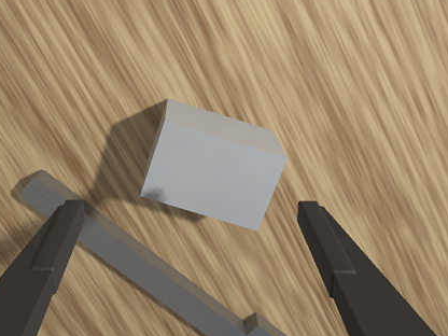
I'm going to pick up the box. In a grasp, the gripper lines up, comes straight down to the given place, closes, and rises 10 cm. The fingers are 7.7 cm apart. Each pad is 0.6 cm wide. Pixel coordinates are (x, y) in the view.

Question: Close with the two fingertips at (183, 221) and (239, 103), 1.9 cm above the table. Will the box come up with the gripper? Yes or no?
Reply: Yes
